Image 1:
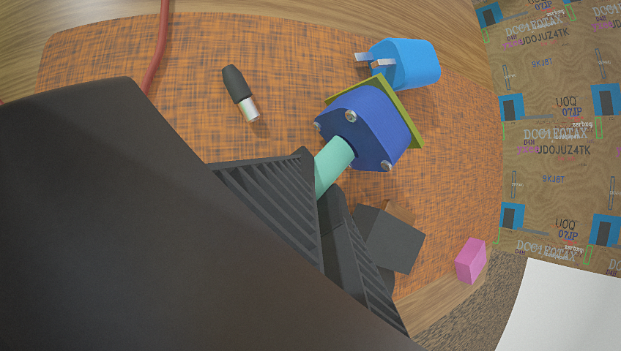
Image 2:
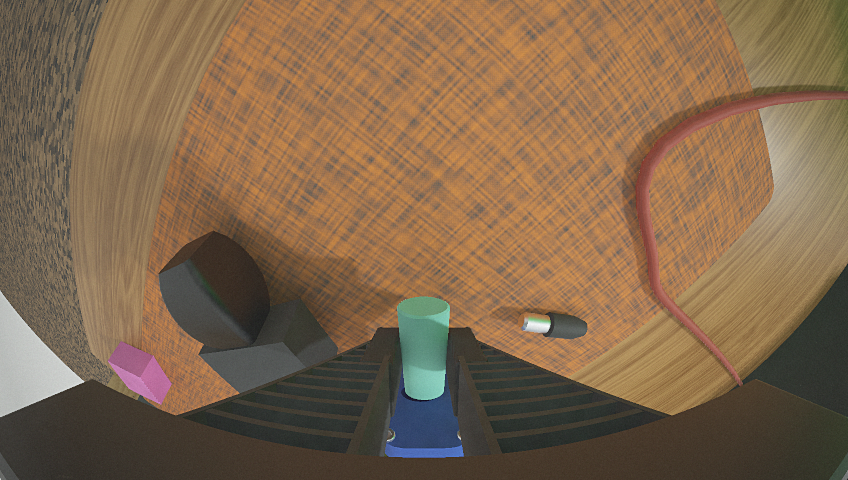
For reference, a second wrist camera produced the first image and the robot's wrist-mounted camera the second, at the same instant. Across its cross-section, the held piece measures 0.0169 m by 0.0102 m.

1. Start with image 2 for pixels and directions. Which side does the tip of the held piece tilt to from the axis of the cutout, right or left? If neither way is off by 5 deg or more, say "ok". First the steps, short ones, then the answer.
Tip at (424, 390)
50 mm back along its center line: (423, 312)
If it were straight, that would be at (424, 311)
The difference has a component of 1.1 px left
At about 3.1 px/mm, that's 1.1 / 3.1 = 0.4 mm
Its back end leans asin(0.4 / 50) = 0° that way
Final answer: ok

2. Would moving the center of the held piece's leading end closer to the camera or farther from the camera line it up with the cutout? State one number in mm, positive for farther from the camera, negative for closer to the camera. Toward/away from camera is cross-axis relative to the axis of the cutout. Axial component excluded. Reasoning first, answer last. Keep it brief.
Image 2: tip at (424, 390), cutout at (420, 391)
Image 1: tip at (345, 146), cutout at (348, 147)
Let g be the gap along the axis, d the offset away from image 2's camera, and s the offset to the right in image 2
s ≈ 1.7 mm
In image 2 it looks 0.4 mm out along the axis: 0.51 g + 0.86 d - 0.01 s = 0.4
In image 1 it looks 0.9 mm out along the axis: 0.9 g + 0.42 d - 0.16 s = 0.9
Solving: g = 1.5 mm, d = -0.4 mm
Final answer: 0.4
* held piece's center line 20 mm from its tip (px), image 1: (321, 172)
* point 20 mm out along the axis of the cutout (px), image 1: (325, 172)
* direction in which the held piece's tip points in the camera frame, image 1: [0.65, -0.71, 0.26]
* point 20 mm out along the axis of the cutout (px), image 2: (420, 366)
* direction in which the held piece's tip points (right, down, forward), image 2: [0.01, 0.84, 0.54]
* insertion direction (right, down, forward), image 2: [0.00, 0.85, 0.53]
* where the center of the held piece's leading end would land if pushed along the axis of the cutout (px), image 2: (424, 392)
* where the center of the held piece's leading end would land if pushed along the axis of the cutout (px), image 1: (346, 144)

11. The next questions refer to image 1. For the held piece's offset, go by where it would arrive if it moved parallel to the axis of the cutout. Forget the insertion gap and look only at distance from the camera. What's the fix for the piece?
Move it away from the camera.

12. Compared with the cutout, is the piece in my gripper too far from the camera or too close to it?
It's too close to the camera.
